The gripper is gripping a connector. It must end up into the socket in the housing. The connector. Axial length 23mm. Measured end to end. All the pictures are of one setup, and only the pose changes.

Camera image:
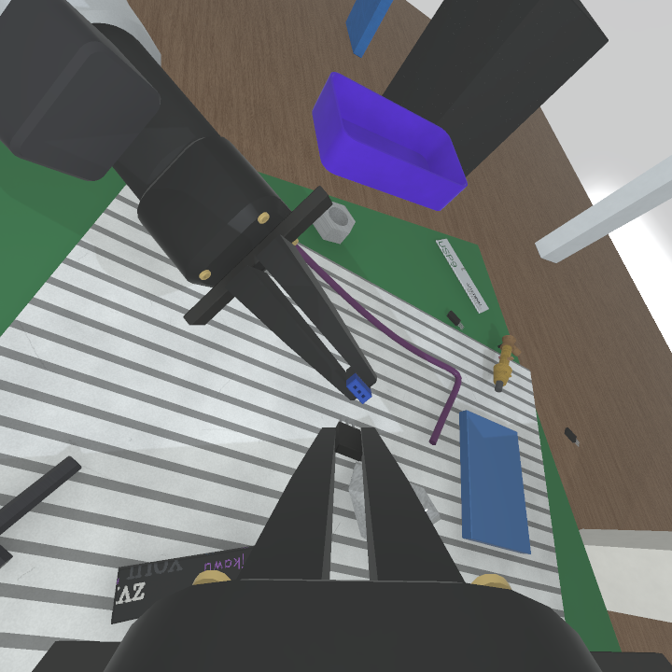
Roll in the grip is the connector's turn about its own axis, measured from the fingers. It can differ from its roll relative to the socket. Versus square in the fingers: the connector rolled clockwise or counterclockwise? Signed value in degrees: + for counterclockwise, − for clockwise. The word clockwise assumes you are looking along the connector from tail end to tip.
-25
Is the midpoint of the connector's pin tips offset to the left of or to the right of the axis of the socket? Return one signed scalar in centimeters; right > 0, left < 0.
-0.5
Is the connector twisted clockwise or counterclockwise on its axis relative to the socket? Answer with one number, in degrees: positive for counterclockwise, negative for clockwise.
+24
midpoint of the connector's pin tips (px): [346, 419]
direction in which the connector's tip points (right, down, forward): [-0.01, -0.24, 0.97]

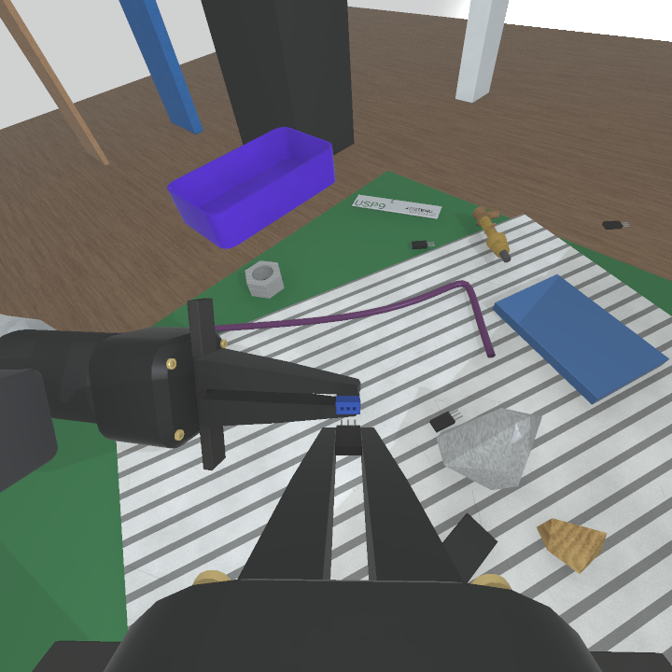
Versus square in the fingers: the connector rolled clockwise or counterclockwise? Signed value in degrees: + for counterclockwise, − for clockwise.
0
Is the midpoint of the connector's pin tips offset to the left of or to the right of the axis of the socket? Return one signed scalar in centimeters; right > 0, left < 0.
0.0
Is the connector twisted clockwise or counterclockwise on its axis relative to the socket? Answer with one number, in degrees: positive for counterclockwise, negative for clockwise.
0
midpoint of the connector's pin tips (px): [348, 420]
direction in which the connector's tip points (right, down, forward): [0.03, -0.20, 0.98]

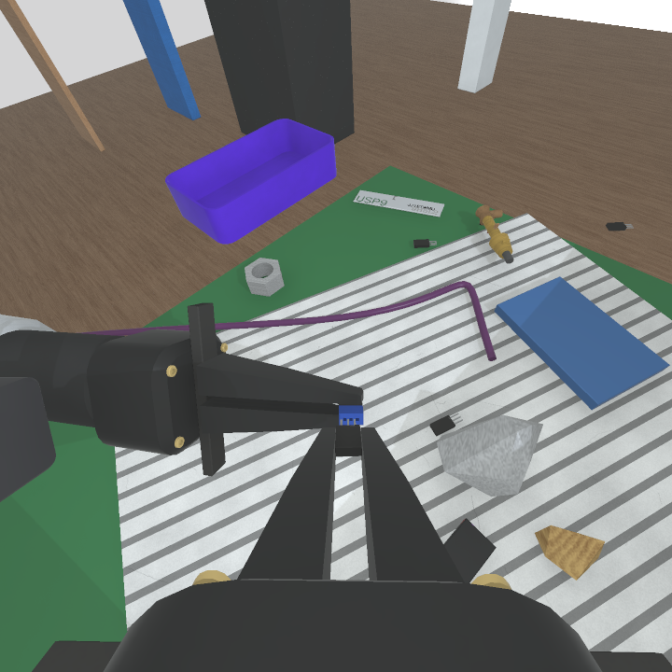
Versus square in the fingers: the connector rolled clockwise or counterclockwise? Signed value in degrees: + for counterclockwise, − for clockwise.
+2
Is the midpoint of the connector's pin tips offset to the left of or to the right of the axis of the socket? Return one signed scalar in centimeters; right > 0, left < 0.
-0.1
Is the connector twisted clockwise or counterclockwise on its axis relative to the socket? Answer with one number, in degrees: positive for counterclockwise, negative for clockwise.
+3
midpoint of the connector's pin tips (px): [348, 420]
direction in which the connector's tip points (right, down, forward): [0.02, -0.22, 0.98]

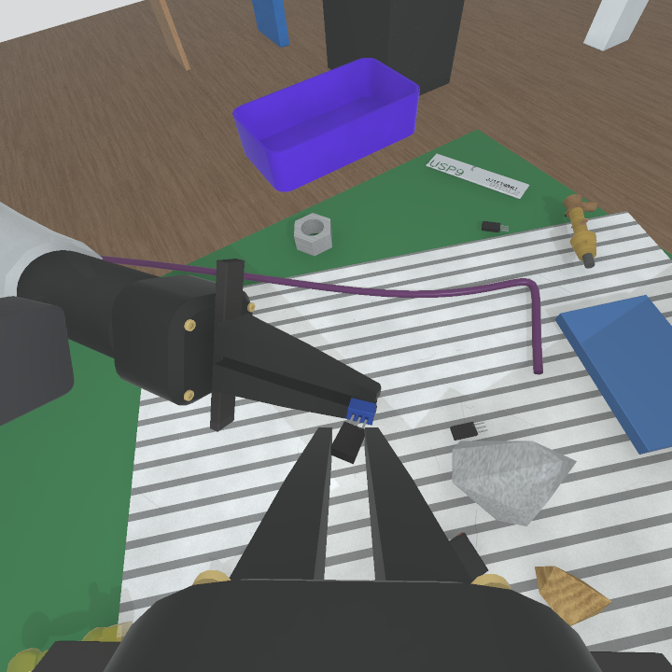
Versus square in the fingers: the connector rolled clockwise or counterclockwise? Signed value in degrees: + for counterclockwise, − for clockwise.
-14
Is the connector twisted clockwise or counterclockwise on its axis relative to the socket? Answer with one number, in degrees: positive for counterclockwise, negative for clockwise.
-4
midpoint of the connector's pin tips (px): [359, 418]
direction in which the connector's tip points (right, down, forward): [0.32, -0.33, 0.89]

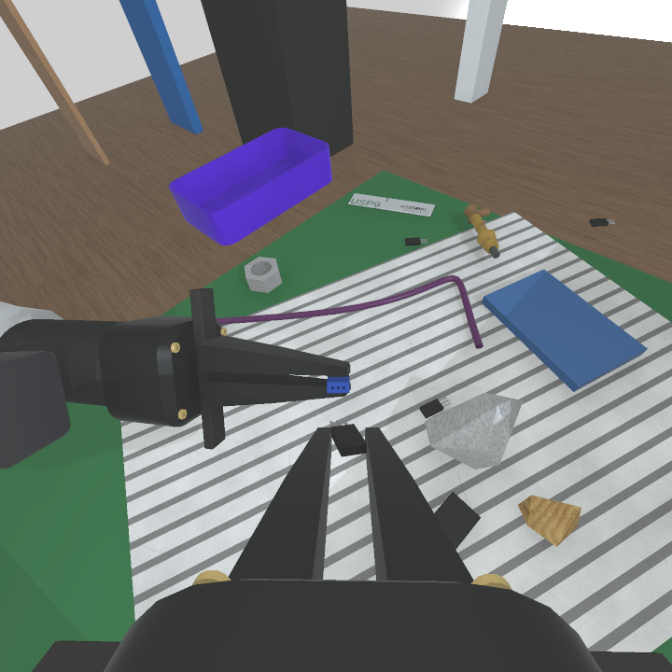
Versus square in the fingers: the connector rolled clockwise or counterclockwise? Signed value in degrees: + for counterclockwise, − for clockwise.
0
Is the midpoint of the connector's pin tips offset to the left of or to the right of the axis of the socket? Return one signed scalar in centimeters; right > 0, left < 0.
+0.1
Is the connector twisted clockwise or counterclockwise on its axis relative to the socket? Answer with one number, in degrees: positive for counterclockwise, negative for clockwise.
0
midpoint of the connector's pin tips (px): [337, 420]
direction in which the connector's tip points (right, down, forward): [-0.24, -0.19, 0.95]

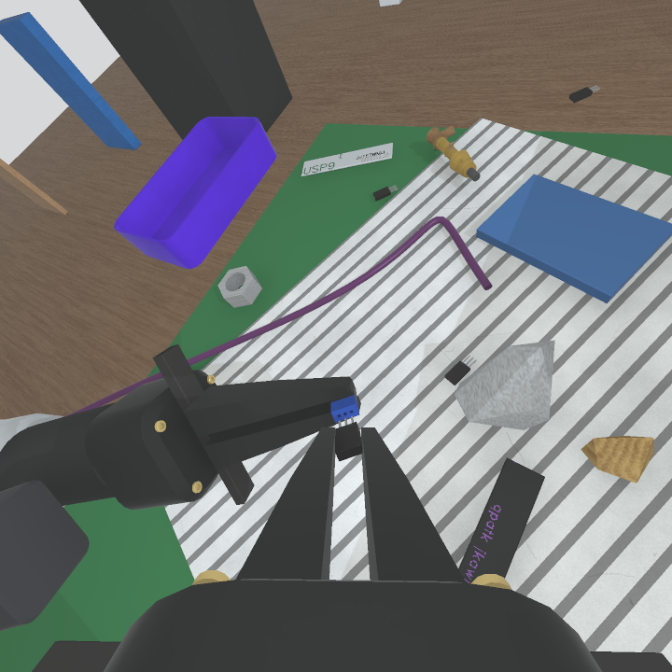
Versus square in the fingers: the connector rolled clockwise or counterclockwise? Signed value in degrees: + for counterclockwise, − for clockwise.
+19
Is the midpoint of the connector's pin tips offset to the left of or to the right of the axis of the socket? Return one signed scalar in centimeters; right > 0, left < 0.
0.0
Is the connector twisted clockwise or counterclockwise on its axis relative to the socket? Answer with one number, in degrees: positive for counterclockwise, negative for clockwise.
0
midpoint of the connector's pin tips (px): [345, 419]
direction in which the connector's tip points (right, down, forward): [-0.03, -0.26, 0.97]

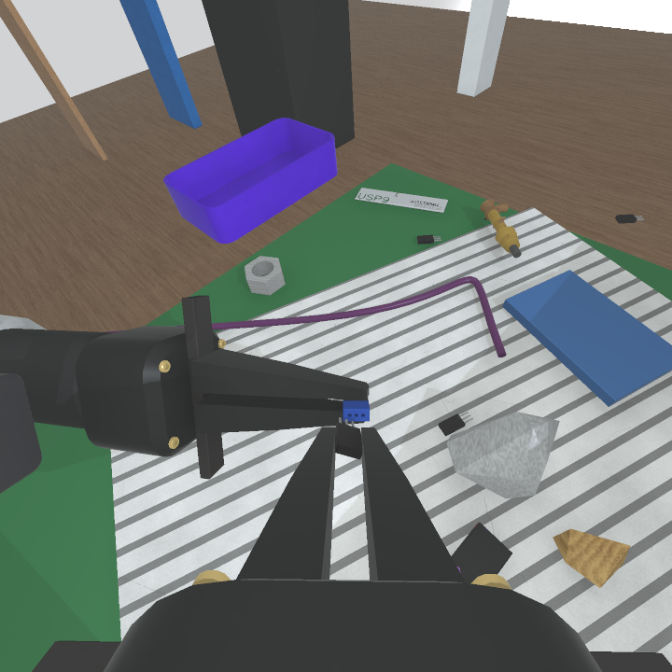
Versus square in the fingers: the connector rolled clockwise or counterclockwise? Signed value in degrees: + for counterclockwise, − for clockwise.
-19
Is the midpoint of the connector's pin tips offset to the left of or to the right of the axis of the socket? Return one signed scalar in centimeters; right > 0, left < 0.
-0.4
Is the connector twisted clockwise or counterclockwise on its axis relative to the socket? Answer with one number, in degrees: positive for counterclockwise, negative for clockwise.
-19
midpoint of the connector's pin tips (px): [346, 420]
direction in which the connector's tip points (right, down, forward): [-0.02, -0.22, 0.97]

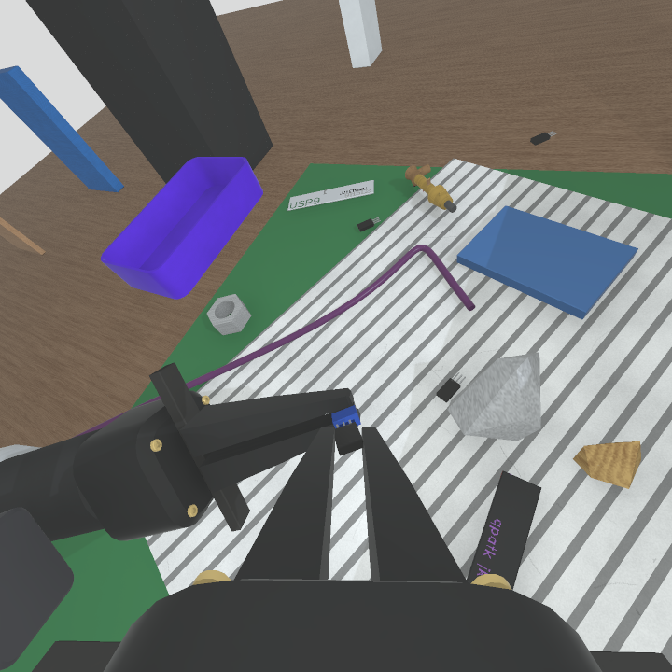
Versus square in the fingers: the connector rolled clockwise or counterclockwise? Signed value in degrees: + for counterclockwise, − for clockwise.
+18
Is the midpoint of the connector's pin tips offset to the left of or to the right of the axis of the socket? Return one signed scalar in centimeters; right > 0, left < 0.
-0.1
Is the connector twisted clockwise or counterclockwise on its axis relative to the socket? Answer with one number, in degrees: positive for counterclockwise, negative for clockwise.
-3
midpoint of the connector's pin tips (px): [343, 422]
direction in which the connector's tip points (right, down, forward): [-0.09, -0.10, 0.99]
